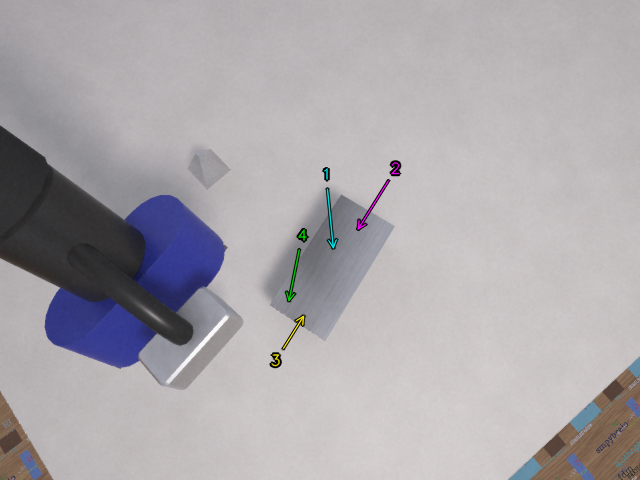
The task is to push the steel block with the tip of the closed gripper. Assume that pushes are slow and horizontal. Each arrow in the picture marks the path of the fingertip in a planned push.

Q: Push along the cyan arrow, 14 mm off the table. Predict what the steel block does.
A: It slides, and turns clockwise by about 15° (seen from above).
